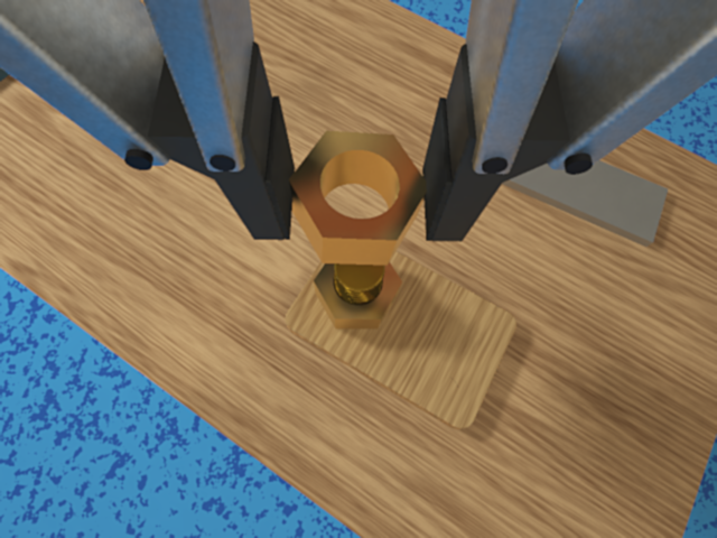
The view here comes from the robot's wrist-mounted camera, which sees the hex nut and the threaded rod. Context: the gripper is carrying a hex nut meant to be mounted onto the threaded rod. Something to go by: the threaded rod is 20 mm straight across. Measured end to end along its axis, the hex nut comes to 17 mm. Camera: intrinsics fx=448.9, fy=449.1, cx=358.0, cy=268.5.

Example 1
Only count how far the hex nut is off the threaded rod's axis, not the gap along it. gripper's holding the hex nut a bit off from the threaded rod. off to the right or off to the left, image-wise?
to the left

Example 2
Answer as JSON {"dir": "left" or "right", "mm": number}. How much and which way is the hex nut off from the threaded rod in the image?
{"dir": "left", "mm": 3}

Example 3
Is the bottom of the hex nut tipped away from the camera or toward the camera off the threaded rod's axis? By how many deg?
0°
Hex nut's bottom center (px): (354, 214)
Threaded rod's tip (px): (359, 266)
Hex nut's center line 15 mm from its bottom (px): (359, 187)
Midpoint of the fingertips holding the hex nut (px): (358, 203)
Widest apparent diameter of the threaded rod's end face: 48 px
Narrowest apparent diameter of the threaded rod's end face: 44 px
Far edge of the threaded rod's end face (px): (361, 244)
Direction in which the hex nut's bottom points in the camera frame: [-0.09, 0.36, 0.93]
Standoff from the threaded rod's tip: 40 mm
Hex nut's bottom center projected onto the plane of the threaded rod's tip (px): (351, 264)
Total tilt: 3°
